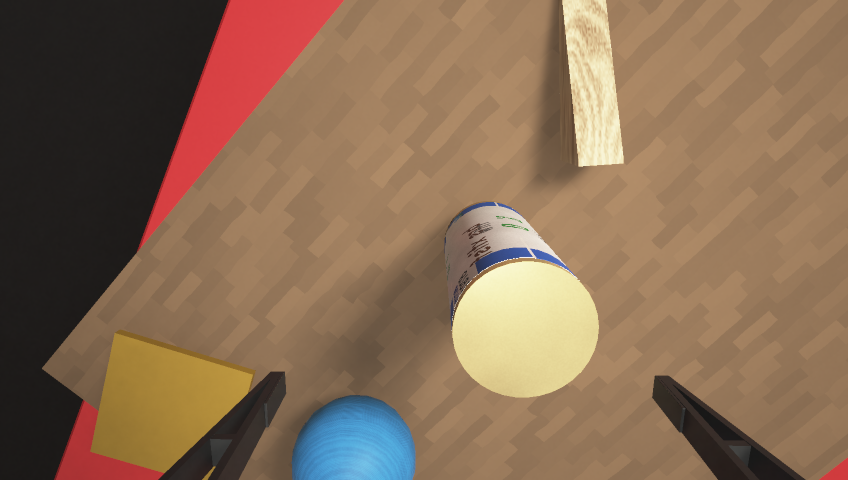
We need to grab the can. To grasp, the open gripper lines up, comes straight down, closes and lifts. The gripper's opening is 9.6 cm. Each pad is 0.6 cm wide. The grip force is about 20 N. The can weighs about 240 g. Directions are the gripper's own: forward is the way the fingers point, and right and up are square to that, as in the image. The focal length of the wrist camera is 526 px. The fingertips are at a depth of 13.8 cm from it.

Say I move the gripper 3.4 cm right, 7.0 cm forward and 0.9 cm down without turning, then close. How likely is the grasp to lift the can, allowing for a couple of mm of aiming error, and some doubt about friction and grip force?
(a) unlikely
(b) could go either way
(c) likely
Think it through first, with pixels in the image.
Open fingertips: [421, 315] and [665, 317]
Their height above the table: 11.7 cm
Way in: clear.
The fingers overlap it by 1.7 cm from their tips.
Width at the pads: 5.4 cm
Once gripped, the pads press on it about 5° from head-on.
Weight: about 240 g
Center of mass: [501, 276], 0.1 cm horizontally from the middle of where it's gripped
The pads can hold that.
Answer: c
